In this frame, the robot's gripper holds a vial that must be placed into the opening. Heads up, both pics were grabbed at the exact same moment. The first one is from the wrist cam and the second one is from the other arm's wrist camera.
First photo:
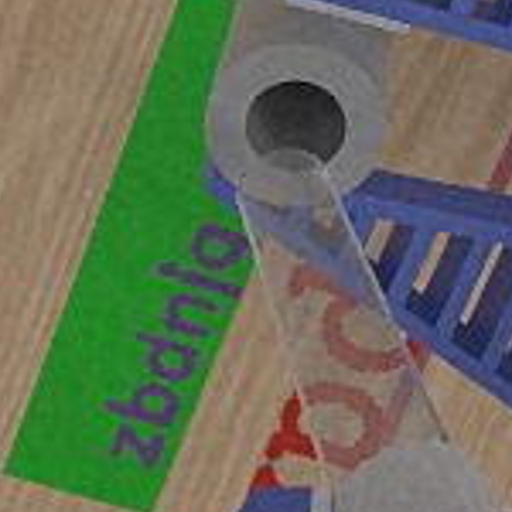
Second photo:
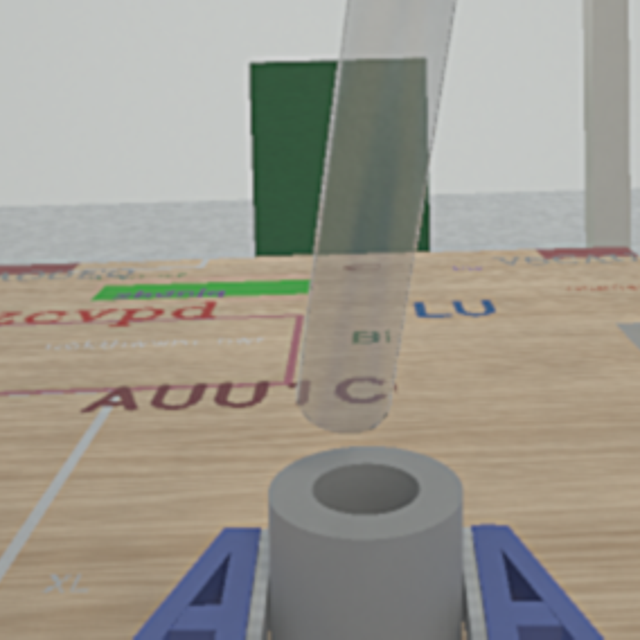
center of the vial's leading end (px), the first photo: (282, 187)
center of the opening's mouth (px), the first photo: (295, 126)
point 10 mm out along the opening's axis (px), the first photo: (288, 169)
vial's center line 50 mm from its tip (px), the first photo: (393, 475)
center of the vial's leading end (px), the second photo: (342, 406)
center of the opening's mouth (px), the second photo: (366, 487)
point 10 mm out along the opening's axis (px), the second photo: (365, 402)
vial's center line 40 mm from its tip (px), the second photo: (391, 70)
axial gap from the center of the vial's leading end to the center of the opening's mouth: 9.6 mm
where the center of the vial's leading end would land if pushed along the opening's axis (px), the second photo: (342, 488)
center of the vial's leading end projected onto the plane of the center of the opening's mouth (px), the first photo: (289, 145)
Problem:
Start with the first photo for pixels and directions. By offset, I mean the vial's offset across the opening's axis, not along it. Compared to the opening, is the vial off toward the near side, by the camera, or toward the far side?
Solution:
Toward the far side, 2.7 mm.
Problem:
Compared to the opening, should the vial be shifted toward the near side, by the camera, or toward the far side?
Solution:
Toward the near side, 2.7 mm.
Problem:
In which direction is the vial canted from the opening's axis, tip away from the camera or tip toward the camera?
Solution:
away
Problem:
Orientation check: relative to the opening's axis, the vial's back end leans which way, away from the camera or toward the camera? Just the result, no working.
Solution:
toward
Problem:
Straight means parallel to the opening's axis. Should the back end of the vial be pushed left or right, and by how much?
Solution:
Left, 15.1°
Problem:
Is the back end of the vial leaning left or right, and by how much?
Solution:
Right, 15.1°
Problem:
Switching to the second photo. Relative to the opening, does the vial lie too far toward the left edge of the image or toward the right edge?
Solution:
It lies too far toward the left edge.
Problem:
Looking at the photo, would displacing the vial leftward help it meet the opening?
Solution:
No
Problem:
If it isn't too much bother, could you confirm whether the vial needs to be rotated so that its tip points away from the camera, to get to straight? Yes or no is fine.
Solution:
No
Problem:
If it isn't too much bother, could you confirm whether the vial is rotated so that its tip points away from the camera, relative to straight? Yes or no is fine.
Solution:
Yes
